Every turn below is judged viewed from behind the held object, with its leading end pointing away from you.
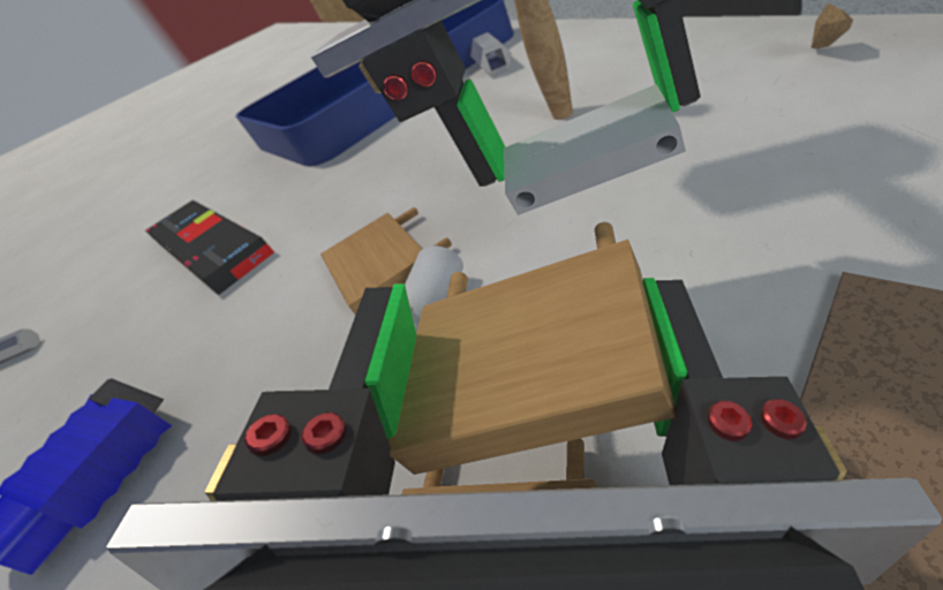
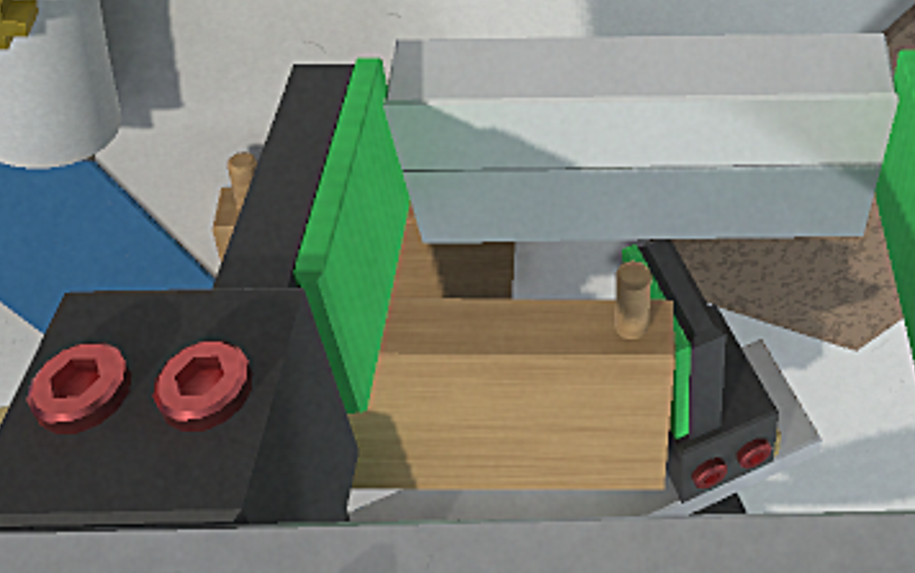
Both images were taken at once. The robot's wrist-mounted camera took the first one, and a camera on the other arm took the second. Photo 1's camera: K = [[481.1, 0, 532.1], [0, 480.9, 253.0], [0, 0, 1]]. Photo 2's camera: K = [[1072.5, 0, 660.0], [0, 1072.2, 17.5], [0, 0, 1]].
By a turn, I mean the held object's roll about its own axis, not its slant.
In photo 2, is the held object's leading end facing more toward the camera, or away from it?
Toward
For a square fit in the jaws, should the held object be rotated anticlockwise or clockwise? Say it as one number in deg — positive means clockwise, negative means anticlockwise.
23.5
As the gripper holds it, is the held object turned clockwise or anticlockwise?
Anticlockwise
